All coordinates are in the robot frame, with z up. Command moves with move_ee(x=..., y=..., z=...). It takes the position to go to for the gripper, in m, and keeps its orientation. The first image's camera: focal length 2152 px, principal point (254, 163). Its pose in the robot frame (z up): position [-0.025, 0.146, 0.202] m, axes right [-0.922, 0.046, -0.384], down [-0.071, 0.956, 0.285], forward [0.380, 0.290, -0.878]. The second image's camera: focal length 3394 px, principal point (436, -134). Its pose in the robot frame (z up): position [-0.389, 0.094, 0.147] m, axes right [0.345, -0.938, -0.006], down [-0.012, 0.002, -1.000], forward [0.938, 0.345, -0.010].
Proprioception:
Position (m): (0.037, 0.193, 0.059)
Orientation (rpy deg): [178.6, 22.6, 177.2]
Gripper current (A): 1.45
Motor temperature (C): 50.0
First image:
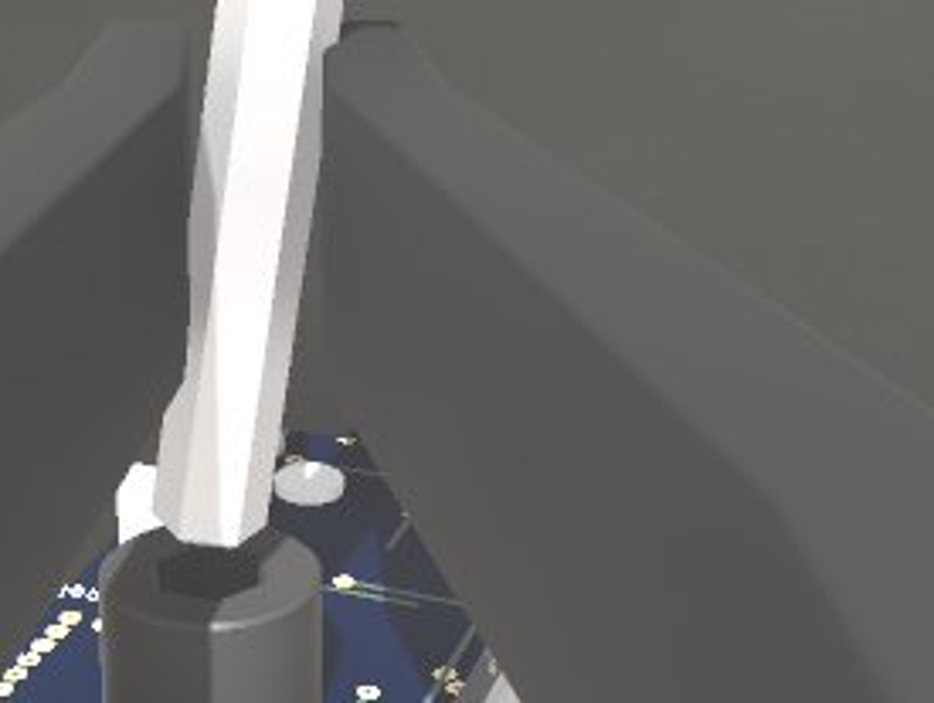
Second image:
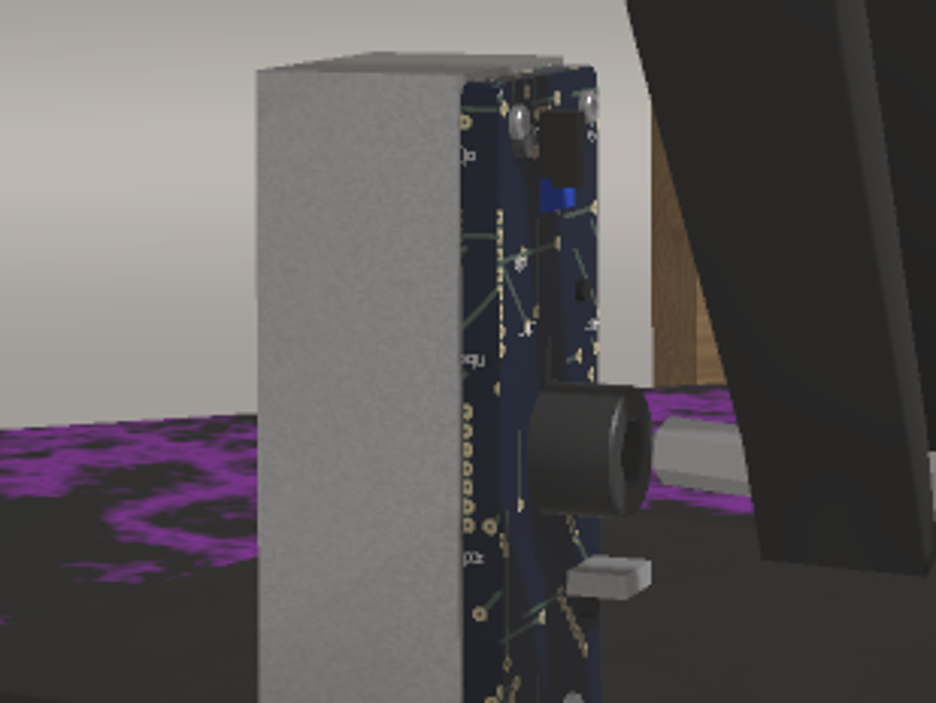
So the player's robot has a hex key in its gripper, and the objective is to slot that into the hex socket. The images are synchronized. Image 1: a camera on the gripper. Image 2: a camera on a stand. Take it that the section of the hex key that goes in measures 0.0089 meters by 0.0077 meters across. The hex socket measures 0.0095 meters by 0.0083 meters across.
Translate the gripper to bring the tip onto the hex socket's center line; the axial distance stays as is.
move_ee(x=0.037, y=0.193, z=0.058)
